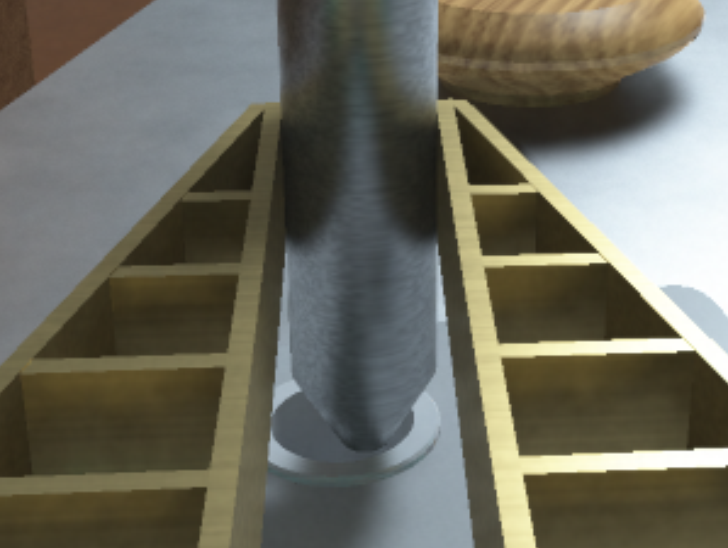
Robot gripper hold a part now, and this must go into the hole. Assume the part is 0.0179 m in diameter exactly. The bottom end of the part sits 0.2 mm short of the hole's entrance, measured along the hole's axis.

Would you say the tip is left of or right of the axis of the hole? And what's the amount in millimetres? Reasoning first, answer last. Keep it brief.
Tip at [365, 438], hole at [342, 419]
Gap along the axis ≈ 0.2 mm
Pushed straight in, it lands at [365, 439]
Its miss has a component of 22.3 px right
Scale that way ≈ 7.9 px/mm
Offset = 22.3 / 7.9 = 2.8 mm
=> right, 2.8 mm
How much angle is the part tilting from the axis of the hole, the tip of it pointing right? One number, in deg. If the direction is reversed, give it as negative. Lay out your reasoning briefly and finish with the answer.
Tip at [365, 438]
50 mm back along its center line: [358, 65]
If it were straight, that would be at [353, 62]
The difference has a component of 4.8 px right
At about 8.85 px/mm, that's 4.8 / 8.85 = 0.5 mm
Its upper end leans asin(0.5 / 50) = 1° that way, so its tip points left
=> -1
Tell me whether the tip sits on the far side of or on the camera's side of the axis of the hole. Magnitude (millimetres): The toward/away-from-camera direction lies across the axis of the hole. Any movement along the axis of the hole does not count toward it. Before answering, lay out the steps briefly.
Tip at [365, 438], hole at [342, 419]
Gap along the axis ≈ 0.2 mm
Pushed straight in, it lands at [365, 439]
Its miss has a component of 21.1 px towards the camera
Scale that way ≈ 4.48 px/mm
Offset = 21.1 / 4.48 = 4.7 mm
=> camera's side, 4.7 mm
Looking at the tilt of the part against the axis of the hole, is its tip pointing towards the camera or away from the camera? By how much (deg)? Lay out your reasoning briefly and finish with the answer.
Tip at [365, 438]
50 mm back along its center line: [358, 65]
If it were straight, that would be at [353, 62]
The difference has a component of 2.5 px towards the camera
At about 2.94 px/mm, that's 2.5 / 2.94 = 0.9 mm
Its upper end leans asin(0.9 / 50) = 1° that way, so its tip points away from the camera
=> away, 1°
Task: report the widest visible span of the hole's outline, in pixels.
144 px
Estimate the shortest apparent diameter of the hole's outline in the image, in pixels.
81 px
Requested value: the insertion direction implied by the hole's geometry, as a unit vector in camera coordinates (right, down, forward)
[0.00, 0.94, 0.35]
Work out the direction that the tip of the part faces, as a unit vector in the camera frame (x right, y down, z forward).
[-0.01, 0.93, 0.36]
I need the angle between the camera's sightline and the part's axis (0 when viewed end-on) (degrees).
55°
